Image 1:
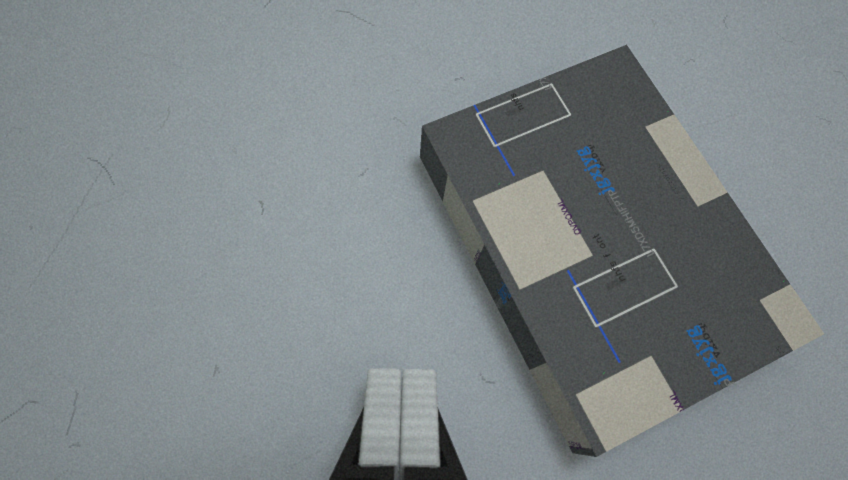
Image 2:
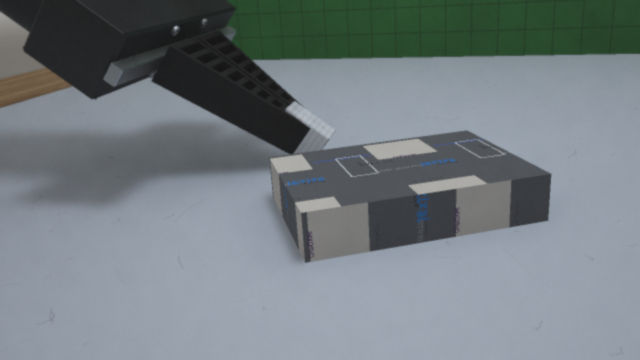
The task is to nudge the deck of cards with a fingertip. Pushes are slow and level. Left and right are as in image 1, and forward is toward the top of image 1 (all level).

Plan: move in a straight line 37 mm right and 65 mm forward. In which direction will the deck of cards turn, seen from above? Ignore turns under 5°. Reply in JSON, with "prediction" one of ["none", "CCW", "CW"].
{"prediction": "CW"}
